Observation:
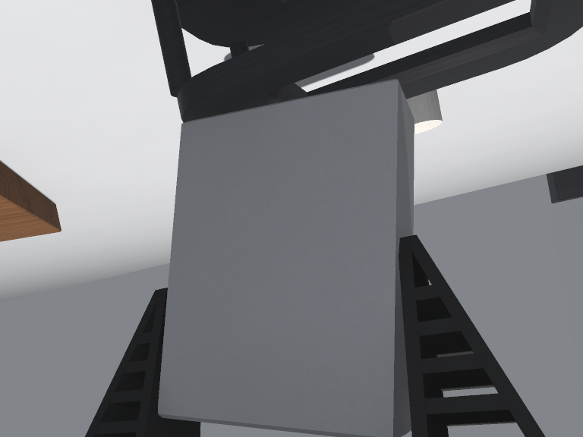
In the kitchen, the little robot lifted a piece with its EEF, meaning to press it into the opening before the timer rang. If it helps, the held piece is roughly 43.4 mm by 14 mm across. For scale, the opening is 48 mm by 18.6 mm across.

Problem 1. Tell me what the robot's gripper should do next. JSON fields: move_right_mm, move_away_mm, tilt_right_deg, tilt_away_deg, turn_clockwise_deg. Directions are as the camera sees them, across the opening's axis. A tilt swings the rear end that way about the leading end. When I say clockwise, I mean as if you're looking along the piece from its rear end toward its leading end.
{"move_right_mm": 23.0, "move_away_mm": 7.9, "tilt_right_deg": 11, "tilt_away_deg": 14, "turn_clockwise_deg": 1}
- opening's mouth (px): (405,64)
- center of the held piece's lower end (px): (294,118)
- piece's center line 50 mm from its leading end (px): (282,378)
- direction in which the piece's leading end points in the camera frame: [0.05, -0.99, 0.15]
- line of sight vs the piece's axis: 62°
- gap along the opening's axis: 6.9 mm
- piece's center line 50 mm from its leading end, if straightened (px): (344,368)
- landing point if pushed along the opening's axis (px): (287,82)
